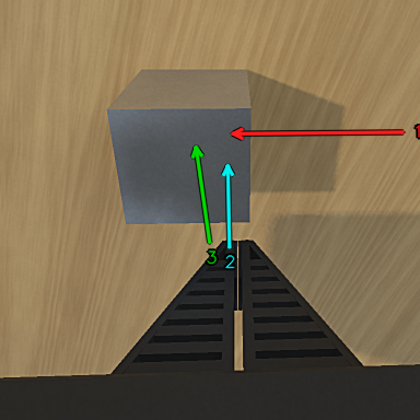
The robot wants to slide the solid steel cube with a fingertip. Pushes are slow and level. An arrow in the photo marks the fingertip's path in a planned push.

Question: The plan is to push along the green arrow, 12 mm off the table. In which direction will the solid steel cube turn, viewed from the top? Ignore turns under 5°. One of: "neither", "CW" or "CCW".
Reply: neither
